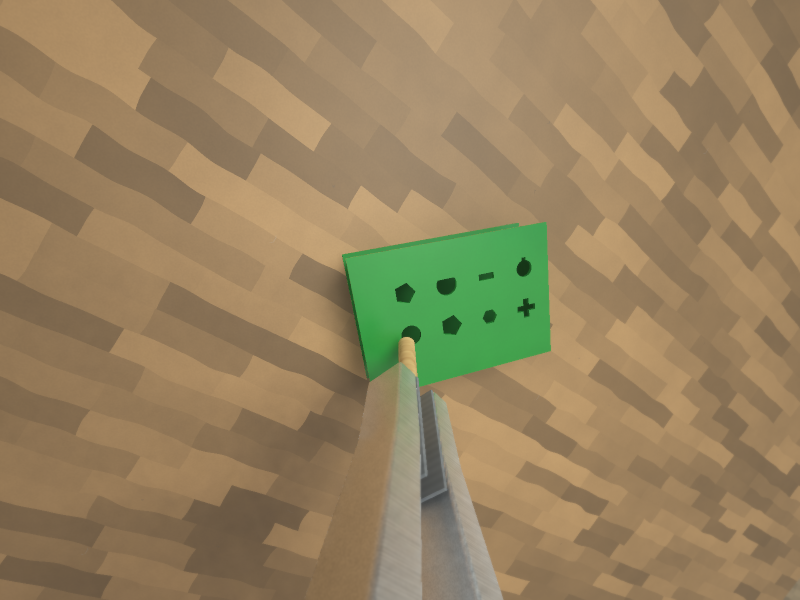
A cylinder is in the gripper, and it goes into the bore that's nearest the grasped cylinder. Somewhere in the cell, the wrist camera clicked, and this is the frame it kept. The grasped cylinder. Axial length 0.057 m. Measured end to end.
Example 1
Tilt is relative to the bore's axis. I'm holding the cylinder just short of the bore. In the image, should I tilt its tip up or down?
Down
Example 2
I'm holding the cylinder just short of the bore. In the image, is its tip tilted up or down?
Up
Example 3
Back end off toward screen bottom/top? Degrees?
Toward screen bottom, 16.1°
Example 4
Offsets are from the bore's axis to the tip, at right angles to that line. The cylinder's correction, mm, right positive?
3 mm
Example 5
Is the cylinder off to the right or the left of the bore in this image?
The left
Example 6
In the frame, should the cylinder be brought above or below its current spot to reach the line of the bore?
Above
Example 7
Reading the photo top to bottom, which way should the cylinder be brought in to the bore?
Toward the top
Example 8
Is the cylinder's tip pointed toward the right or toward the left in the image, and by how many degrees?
Toward the right, 12.6°
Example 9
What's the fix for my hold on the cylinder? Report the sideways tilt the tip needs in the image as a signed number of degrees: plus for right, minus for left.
-12.6°
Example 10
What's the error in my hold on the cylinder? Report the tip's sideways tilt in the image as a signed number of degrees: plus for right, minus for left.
12.6°
